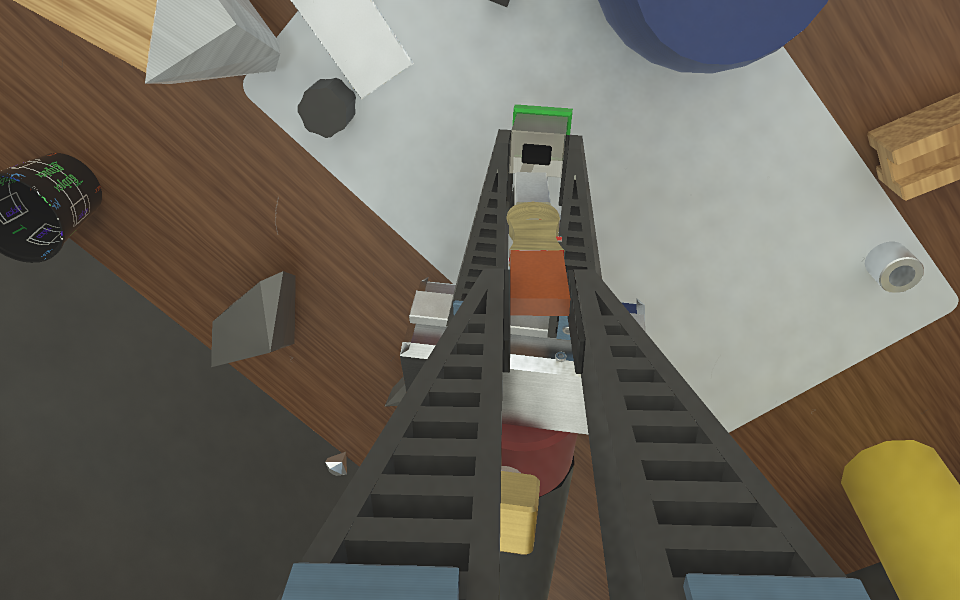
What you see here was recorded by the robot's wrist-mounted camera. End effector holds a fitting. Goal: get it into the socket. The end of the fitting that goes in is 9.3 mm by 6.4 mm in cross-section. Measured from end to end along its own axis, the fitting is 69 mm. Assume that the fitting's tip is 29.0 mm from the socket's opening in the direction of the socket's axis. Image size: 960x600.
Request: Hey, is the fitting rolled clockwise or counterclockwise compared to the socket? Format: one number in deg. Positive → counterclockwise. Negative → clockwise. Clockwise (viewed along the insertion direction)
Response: 2.6
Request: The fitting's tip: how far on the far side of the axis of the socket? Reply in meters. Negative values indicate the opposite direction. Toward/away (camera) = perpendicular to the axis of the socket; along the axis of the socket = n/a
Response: -0.0013
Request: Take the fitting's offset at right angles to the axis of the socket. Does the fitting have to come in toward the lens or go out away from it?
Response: out
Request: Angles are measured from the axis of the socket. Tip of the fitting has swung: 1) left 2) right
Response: 1
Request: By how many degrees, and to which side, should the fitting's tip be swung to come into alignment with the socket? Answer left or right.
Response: 5.9 degrees, right
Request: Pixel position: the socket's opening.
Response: [536, 154]
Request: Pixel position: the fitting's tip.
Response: [530, 182]
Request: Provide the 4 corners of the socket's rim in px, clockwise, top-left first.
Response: [522, 143], [552, 145], [550, 165], [521, 163]
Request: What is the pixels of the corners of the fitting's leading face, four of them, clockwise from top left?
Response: [515, 172], [546, 172], [545, 192], [515, 191]
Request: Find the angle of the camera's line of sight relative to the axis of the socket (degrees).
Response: 18.8°
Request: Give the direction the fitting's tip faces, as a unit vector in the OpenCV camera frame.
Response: [0.04, -0.52, 0.85]
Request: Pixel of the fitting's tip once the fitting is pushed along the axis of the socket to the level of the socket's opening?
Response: [537, 150]
